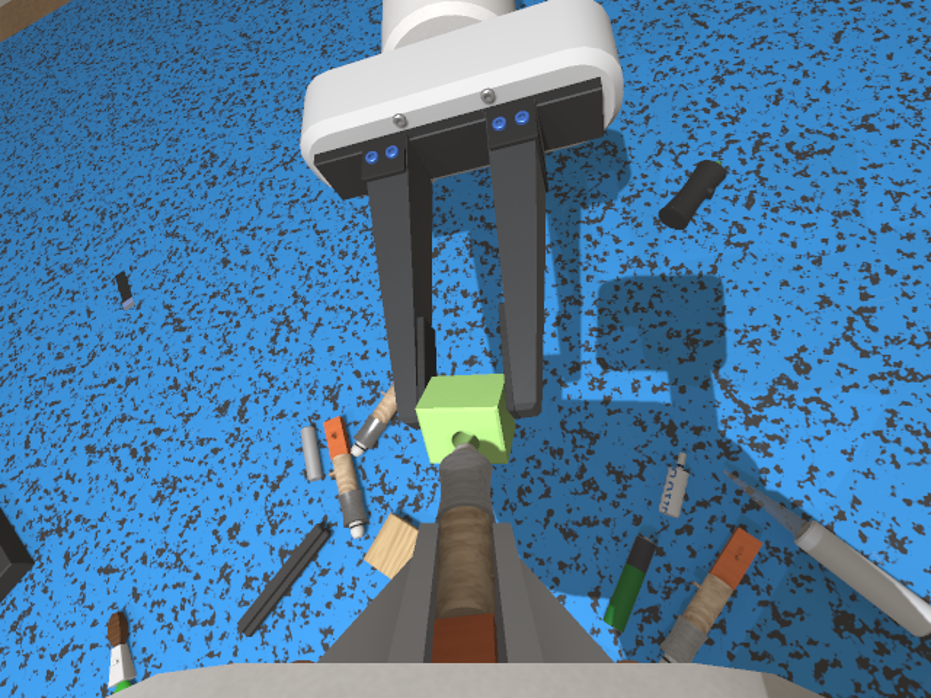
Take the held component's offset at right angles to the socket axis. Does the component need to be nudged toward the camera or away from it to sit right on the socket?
Away from it
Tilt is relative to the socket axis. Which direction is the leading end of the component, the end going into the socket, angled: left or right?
left
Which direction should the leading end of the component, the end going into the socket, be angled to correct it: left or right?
right
